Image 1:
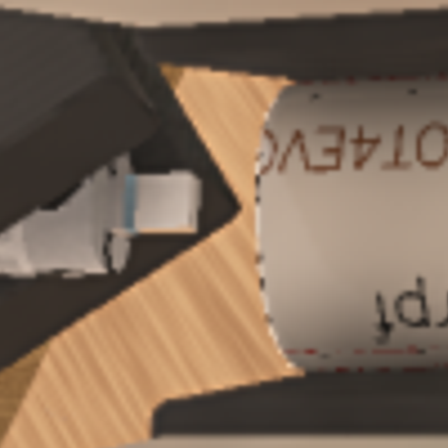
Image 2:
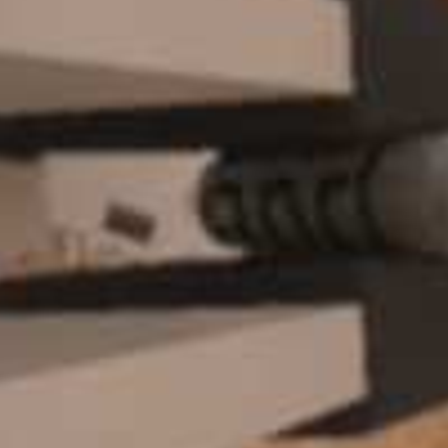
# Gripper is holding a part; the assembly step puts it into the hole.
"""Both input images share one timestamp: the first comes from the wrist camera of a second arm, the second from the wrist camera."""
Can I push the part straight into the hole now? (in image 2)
Not yet. Twist the part 13 degrees clockwise, as seen from its rear end. Shift the part 0.0013 m toward the bottom of the picture. Then guide it straight in.
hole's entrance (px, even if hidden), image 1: (338, 206)
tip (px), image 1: (194, 202)
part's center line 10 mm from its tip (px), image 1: (66, 207)
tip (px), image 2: (203, 204)
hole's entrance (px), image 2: (130, 223)
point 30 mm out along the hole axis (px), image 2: (369, 216)
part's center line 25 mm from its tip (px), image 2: (418, 196)
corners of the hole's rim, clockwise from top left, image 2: (109, 199), (158, 219), (150, 247), (101, 228)
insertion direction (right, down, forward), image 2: [-0.64, 0.03, 0.77]
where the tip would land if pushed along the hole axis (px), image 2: (126, 207)
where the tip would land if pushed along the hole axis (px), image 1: (333, 197)
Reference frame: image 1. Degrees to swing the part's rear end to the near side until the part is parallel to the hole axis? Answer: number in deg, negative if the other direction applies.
0
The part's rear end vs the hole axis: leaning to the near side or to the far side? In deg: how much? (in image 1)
0 degrees
